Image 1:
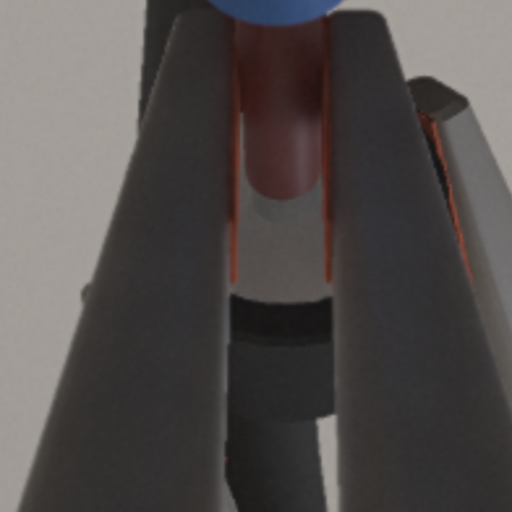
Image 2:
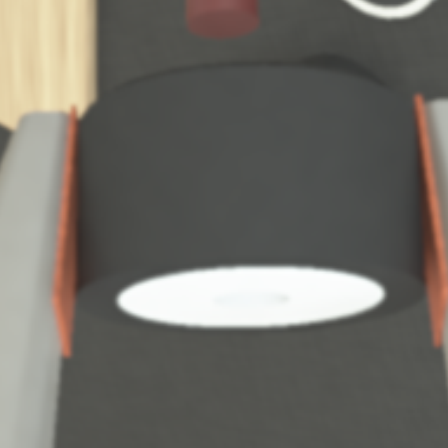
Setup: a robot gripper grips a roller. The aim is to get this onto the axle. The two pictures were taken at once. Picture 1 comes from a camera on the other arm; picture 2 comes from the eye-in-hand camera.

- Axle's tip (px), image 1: [282, 167]
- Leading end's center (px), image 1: [285, 191]
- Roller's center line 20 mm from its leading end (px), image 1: [284, 273]
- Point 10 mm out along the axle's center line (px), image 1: [283, 212]
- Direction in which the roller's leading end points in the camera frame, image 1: [0.00, -0.62, -0.78]
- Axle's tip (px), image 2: [223, 24]
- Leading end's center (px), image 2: [246, 121]
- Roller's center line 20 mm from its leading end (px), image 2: [250, 289]
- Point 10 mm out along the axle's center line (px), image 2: [226, 104]
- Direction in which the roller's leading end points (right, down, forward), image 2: [-0.03, -0.94, 0.35]
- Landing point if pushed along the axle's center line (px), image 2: [242, 32]
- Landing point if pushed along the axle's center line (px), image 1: [284, 140]

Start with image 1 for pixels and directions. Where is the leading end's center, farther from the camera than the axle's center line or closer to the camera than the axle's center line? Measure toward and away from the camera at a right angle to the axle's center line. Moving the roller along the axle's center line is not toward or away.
Farther

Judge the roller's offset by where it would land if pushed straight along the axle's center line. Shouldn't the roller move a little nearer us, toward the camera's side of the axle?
Yes

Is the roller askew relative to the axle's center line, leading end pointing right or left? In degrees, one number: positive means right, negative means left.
1

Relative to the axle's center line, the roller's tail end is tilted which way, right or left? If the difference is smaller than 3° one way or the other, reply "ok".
ok

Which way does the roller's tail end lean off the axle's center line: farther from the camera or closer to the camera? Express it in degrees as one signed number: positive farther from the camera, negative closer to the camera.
-1

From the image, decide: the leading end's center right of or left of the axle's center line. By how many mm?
0 mm

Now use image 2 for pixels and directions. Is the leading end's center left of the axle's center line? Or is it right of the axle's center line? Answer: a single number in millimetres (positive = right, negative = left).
2

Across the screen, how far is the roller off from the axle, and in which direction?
2 mm to the right
